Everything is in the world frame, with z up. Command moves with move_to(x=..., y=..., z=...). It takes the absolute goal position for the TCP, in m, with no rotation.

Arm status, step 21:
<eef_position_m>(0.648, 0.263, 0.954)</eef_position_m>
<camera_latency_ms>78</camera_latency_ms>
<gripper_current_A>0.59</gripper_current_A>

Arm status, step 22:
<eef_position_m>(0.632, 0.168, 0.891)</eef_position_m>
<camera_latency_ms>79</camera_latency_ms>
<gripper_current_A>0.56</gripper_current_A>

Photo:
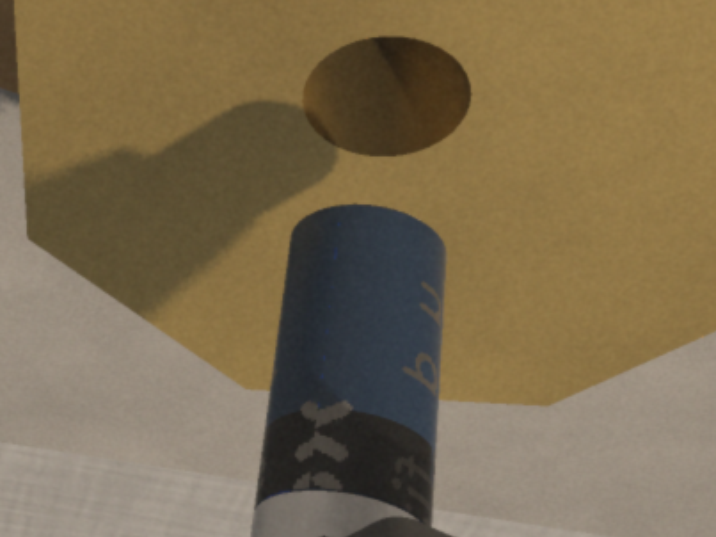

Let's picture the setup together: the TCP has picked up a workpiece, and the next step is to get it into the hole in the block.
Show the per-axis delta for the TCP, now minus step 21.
(-0.016, -0.095, -0.063)

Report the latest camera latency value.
79 ms

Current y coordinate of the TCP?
0.168
